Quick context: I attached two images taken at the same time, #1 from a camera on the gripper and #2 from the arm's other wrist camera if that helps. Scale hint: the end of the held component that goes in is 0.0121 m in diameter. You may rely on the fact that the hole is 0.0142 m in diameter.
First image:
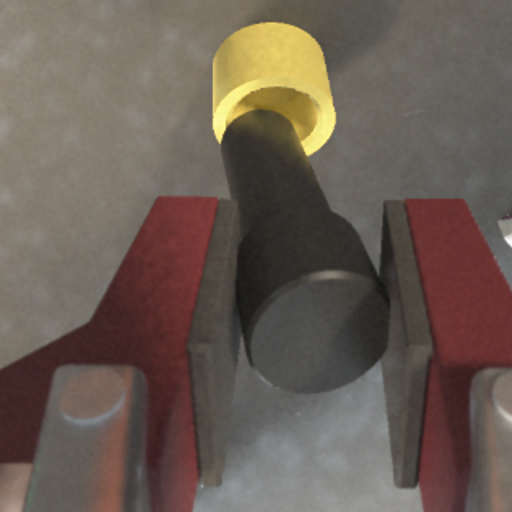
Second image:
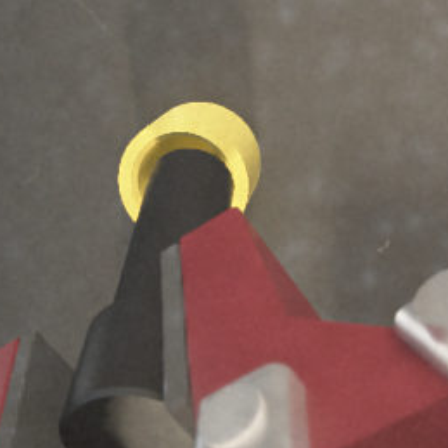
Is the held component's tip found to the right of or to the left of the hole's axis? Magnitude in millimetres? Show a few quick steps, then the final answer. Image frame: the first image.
Tip at (258, 142), hole at (274, 123)
Gap along the axis ≈ 3.9 mm
Pushed straight in, it lands at (257, 124)
Its miss has a component of 17.8 px to the left
Scale that way ≈ 6.22 px/mm
Offset = 17.8 / 6.22 = 2.9 mm
=> left, 2.9 mm

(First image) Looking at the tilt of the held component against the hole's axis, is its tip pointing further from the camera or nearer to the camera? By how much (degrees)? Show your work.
If it were straight, the held component would be seen about 46° from end-on
It's seen about 28° from end-on
Its tail end leans 46 - 28 = 18° nearer to the camera, so its tip points further from the camera
=> further, 18°

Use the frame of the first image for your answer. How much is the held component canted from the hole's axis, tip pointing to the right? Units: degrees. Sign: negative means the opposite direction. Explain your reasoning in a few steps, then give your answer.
Tip at (258, 142)
30 mm back along its center line: (295, 254)
If it were straight, that would be at (272, 312)
The difference has a component of 28.4 px to the right
At about 8.2 px/mm, that's 28.4 / 8.2 = 3.5 mm
Its tail end leans asin(3.5 / 30) = 7° that way, so its tip points to the left
=> -7
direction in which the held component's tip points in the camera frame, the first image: [-0.22, -0.39, 0.89]
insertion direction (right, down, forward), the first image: [-0.11, -0.67, 0.73]
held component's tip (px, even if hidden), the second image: (191, 181)
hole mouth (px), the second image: (182, 184)
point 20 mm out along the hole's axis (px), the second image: (145, 228)
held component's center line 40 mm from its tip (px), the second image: (145, 410)
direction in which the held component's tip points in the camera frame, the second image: [0.16, -0.56, 0.82]
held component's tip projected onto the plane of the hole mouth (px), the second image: (197, 174)

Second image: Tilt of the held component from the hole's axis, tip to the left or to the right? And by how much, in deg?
left, 5°

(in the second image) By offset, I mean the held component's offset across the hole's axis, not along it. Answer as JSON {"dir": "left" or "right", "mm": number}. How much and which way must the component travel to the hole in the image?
{"dir": "left", "mm": 2.3}

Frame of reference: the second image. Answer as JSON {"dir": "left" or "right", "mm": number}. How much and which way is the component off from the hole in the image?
{"dir": "right", "mm": 2.3}
